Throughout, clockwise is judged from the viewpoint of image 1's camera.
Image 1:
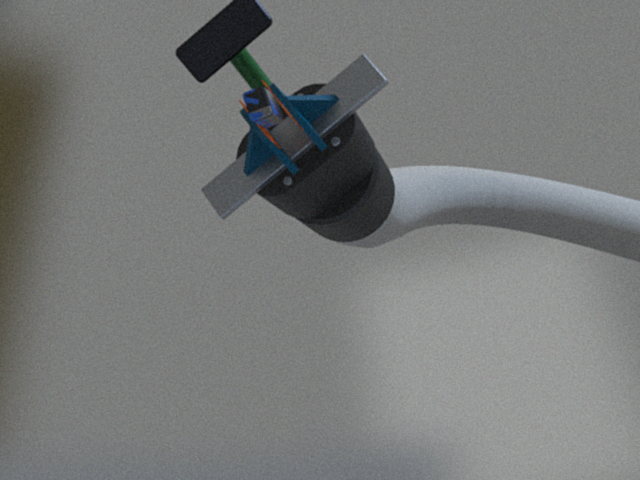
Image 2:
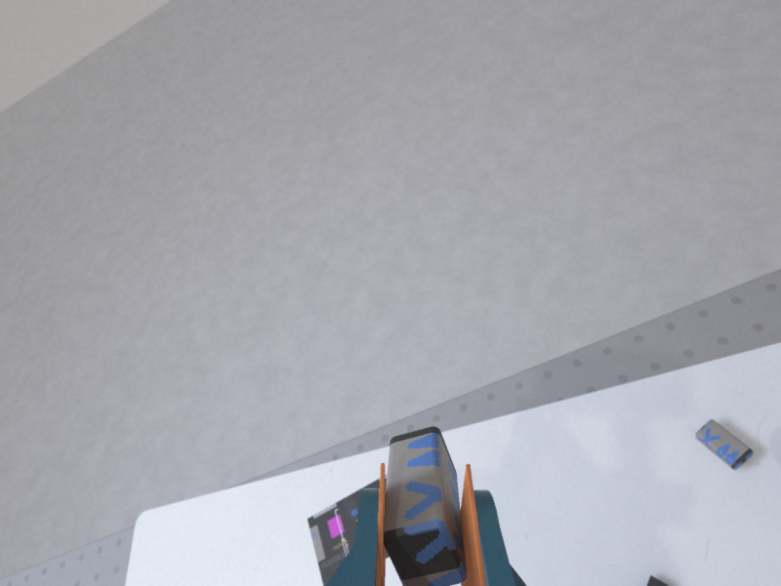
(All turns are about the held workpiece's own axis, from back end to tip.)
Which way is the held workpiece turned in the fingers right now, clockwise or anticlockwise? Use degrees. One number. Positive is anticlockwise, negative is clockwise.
-20

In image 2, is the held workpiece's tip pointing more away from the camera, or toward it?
away
